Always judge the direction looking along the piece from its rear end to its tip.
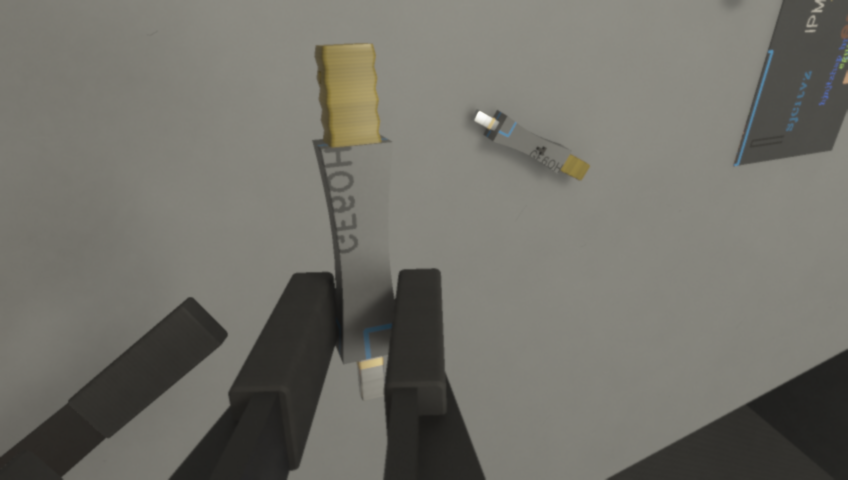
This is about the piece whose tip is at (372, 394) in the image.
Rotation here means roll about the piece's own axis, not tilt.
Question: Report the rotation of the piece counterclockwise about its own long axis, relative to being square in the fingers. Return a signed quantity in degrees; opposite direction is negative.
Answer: 20

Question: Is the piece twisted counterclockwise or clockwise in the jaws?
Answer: counterclockwise
